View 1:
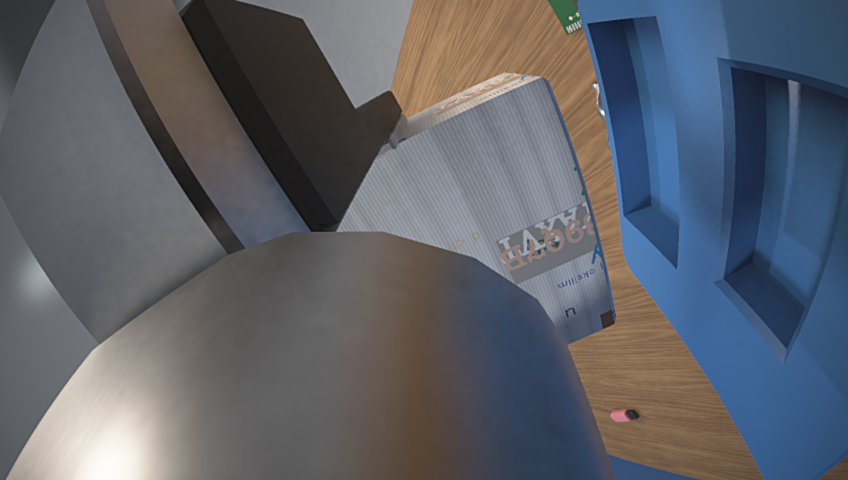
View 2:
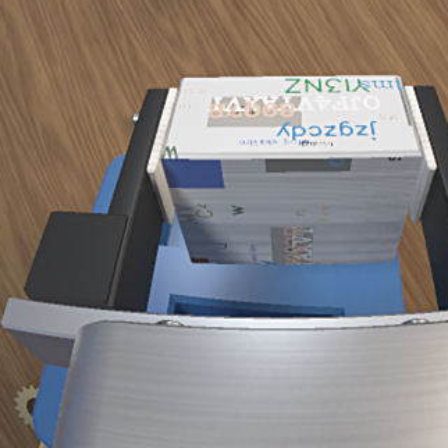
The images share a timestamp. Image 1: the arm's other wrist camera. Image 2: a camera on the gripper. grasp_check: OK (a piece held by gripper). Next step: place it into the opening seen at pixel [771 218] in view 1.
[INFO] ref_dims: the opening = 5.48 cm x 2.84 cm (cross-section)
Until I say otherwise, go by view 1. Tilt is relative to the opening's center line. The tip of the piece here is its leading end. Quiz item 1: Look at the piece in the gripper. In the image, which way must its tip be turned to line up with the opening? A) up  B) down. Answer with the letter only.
B
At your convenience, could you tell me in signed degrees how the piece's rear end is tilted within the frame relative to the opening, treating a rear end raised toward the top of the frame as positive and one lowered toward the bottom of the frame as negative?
-5°
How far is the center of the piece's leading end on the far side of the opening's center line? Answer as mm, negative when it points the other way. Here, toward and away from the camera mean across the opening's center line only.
13.6
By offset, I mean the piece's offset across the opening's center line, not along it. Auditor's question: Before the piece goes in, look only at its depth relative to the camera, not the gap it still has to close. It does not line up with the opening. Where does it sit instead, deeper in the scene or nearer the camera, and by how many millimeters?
Deeper in the scene, 13.6 mm
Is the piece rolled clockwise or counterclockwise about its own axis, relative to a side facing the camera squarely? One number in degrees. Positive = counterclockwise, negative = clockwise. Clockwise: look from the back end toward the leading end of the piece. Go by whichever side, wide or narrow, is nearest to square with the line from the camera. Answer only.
-28
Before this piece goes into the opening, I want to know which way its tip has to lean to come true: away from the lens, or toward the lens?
Away from the lens
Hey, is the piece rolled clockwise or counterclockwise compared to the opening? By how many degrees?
1° counterclockwise
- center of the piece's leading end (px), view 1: [571, 194]
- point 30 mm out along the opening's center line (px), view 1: [663, 270]
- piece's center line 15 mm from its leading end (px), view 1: [506, 223]
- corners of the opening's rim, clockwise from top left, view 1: [724, 68], [843, 100], [781, 353], [718, 281]
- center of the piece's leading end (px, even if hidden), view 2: [292, 225]
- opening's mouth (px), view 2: [254, 347]
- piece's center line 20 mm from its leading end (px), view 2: [291, 178]
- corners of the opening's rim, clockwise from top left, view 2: [174, 299], [338, 312], [340, 392], [161, 378]
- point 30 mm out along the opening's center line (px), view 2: [258, 308]
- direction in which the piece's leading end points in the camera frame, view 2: [0.02, 0.75, 0.66]
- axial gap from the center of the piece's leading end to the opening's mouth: 38.1 mm
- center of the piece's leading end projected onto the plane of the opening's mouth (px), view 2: [280, 288]
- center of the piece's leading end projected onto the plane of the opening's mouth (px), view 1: [706, 148]
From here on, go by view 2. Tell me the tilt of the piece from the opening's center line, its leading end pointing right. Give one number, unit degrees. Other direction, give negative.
6
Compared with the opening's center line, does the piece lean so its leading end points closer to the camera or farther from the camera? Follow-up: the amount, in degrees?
0°
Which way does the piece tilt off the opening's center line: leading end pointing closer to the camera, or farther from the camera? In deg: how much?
0°
